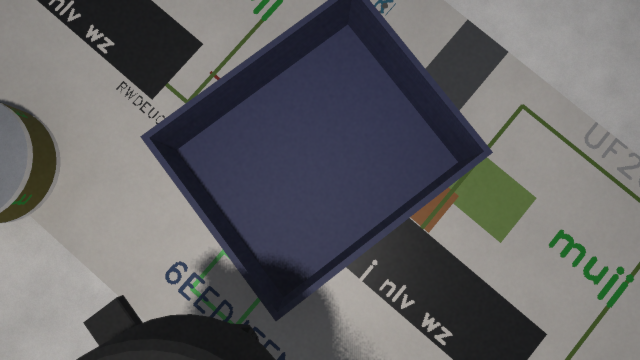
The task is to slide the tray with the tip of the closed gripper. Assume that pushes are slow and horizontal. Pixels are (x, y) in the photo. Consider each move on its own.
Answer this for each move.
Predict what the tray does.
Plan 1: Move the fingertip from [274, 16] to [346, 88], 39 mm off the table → It slides, and turns clockwise by about 20° (seen from above).
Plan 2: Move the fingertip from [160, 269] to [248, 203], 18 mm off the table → It slides along with almost no turn.
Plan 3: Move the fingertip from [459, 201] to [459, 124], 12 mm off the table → It slides, and turns counterclockwise by about 20° (seen from above).
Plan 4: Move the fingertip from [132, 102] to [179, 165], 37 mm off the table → It slides, and turns counterclockwise by about 10° (seen from above).
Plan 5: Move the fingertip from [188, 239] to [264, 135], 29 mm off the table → It slides, and turns clockwise by about 15° (seen from above).
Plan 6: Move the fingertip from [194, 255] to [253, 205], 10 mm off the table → It slides along with almost no turn.
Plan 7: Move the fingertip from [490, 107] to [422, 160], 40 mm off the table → It slides, and turns clockwise by about 10° (seen from above).
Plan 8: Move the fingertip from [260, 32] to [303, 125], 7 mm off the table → It slides along with almost no turn.
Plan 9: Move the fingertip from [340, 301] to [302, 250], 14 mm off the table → It slides, and turns clockwise by about 10° (seen from above).
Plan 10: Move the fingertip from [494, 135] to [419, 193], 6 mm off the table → It slides, and turns clockwise by about 15° (seen from above).
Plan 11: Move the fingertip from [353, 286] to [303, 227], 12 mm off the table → It slides, and turns clockwise by about 15° (seen from above).
